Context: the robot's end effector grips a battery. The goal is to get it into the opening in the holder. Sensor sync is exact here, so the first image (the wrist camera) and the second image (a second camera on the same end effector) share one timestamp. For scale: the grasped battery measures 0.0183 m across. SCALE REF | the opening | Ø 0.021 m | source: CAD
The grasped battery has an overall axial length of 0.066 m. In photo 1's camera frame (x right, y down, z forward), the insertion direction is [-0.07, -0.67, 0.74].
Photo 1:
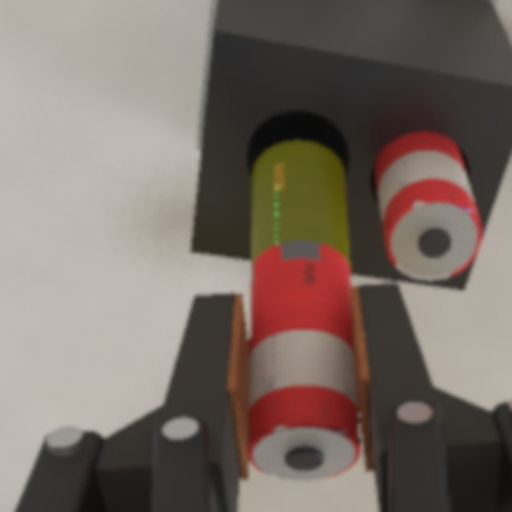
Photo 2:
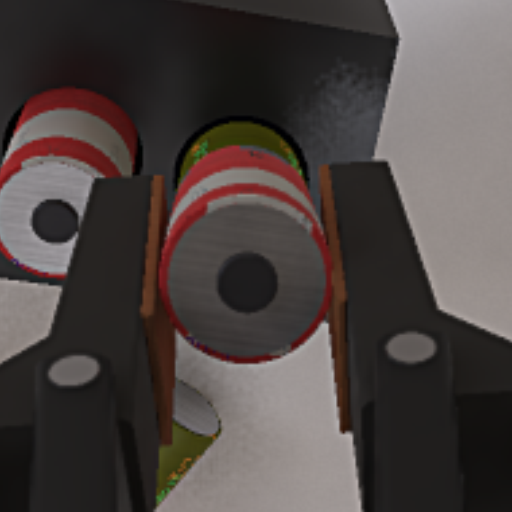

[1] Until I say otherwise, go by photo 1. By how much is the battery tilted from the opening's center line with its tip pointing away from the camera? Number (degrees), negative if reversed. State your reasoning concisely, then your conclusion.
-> If it were straight, the battery would be seen about 29° from end-on
It's seen about 42° from end-on
Its back end leans 42 - 29 = 13° away from the camera, so its tip points towards the camera
Answer: -13
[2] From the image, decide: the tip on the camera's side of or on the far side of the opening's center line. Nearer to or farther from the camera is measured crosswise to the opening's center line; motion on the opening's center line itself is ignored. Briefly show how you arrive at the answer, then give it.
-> Photo 1: tip at [298, 175], opening at [298, 158]
Photo 2: tip at [241, 182], opening at [241, 179]
Let g be the gap along the axis, d the offset away from photo 1's camera, and s the offset to the right in photo 1
s ≈ 0.0 mm
In photo 1 it looks 3.3 mm out along the axis: 0.46 g + 0.89 d = 3.3
In photo 2 it looks 0.4 mm out along the axis: 0.39 g - 0.92 d = 0.4
Solving: g = 4.4 mm, d = 1.4 mm
Answer: Far side
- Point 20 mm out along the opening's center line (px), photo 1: [299, 210]
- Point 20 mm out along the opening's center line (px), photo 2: [243, 234]
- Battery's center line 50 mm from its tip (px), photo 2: [245, 251]
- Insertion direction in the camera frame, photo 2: [-0.08, -0.48, 0.87]
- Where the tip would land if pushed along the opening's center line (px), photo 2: [240, 171]
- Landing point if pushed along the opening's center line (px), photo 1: [298, 165]
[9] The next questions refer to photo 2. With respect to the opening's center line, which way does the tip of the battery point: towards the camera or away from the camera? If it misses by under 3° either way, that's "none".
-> Away
